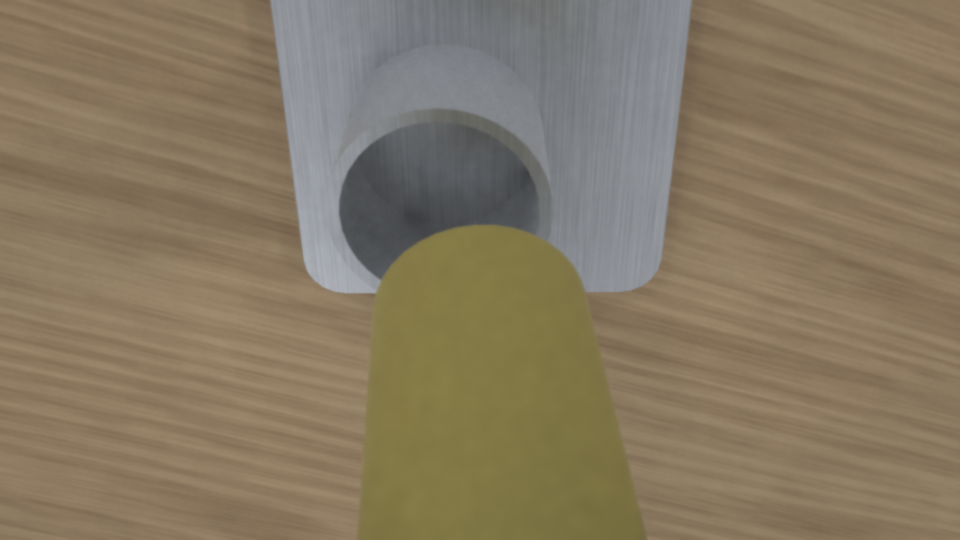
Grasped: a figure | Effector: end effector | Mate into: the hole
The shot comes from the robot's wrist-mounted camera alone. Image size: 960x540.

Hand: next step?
Swing the figure's back end 3° left and 2° closer to the camera, pivoting on its leading end. Shift the figure 5.4 mm left and 1.3 mm closer to the camera. Then slide it straight in.
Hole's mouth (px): [439, 215]
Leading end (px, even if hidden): [480, 313]
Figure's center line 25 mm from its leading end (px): [494, 478]
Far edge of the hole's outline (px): [437, 297]
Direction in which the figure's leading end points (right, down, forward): [-0.05, -0.57, 0.82]
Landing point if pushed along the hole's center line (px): [480, 225]
